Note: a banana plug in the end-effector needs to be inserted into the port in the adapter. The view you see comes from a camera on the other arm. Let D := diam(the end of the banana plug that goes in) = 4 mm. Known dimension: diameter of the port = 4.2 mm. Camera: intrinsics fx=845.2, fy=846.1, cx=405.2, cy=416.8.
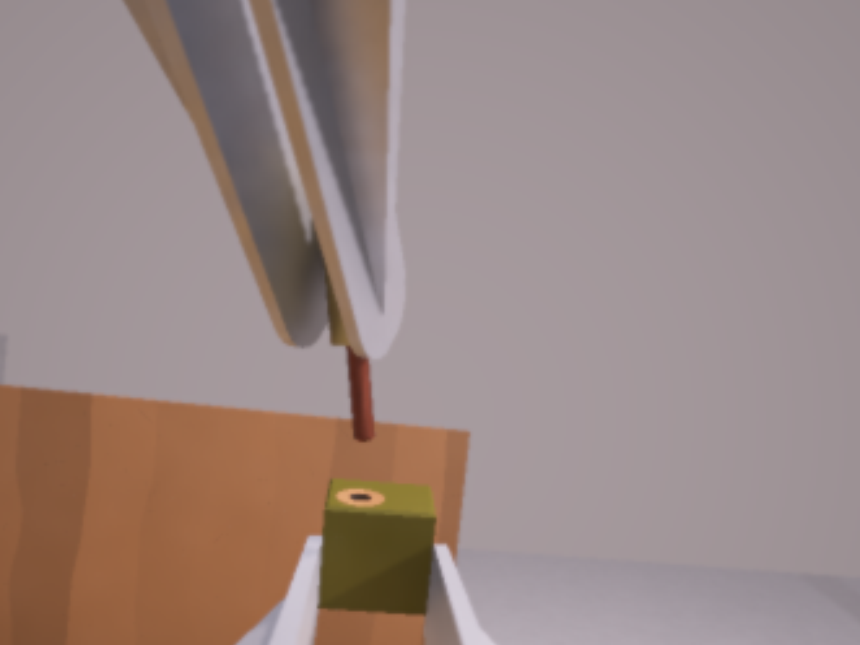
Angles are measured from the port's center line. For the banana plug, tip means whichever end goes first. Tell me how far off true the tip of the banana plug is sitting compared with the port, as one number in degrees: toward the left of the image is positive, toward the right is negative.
-9°

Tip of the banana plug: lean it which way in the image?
Left

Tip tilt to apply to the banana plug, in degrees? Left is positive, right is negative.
+9°
